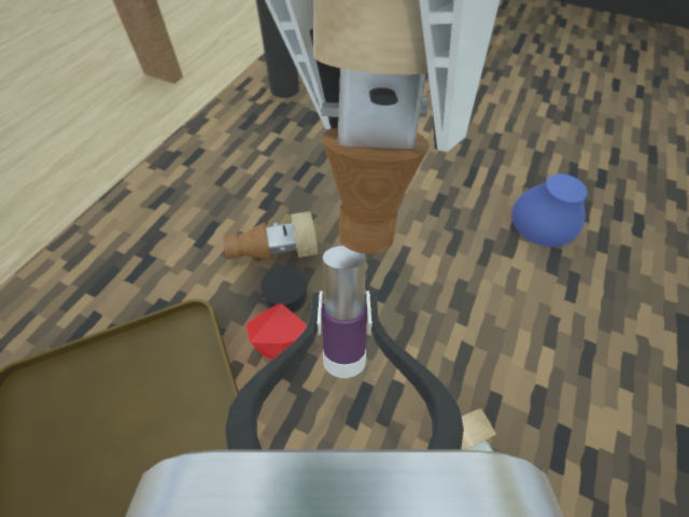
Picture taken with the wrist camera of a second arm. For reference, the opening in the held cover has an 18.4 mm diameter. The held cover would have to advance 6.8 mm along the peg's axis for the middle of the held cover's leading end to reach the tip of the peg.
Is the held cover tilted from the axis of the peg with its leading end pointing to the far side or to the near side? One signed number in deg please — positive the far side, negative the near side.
4
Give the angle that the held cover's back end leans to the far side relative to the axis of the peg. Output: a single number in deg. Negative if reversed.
-4
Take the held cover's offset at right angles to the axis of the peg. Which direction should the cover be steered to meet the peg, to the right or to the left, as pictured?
It should be steered to the left.
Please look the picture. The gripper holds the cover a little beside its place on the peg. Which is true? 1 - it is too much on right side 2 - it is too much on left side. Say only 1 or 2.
1
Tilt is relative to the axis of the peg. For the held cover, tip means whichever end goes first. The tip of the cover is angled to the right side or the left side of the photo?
It is angled to the left side.
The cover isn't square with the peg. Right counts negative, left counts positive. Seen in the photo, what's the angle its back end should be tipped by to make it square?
3°
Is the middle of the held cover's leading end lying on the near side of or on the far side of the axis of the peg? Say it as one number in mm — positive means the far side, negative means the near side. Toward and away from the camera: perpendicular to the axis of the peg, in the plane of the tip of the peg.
3.3
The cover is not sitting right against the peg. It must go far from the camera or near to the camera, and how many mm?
Near to the camera, by 3.3 mm.
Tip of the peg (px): (344, 256)
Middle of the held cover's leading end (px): (366, 238)
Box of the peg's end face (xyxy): [323, 246, 365, 268]
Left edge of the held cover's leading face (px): (338, 236)
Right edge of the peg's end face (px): (365, 257)
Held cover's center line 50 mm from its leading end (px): (378, 107)
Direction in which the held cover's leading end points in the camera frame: [-0.05, 0.80, 0.60]
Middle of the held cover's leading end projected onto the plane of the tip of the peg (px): (365, 252)
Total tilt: 5 degrees
